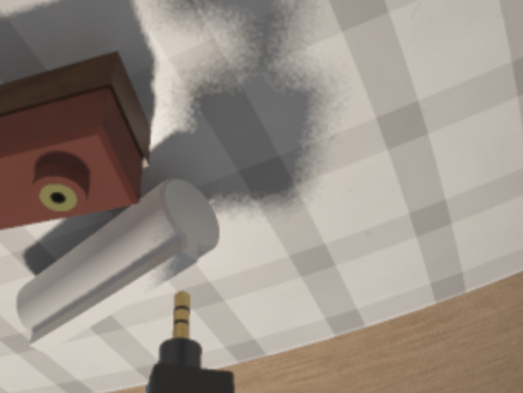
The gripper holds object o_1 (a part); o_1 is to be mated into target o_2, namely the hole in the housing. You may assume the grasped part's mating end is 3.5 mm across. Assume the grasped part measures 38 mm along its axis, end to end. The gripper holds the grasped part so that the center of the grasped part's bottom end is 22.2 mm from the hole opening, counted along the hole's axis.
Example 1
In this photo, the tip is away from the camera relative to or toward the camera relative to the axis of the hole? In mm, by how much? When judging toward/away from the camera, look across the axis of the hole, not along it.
away, 2.6 mm
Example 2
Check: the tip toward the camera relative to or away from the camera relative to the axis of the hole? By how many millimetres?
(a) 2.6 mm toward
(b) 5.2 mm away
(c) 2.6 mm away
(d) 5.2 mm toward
c
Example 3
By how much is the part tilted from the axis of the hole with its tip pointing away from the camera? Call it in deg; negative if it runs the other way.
-0.3
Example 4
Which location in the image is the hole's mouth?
[58, 197]
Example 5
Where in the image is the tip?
[182, 294]
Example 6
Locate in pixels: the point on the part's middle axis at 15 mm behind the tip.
[180, 352]
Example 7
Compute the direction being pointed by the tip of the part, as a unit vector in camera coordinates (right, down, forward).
[0.09, -0.62, 0.78]
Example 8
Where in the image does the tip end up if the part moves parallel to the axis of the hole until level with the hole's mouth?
[184, 221]
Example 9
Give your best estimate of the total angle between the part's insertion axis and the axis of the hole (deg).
0.3°
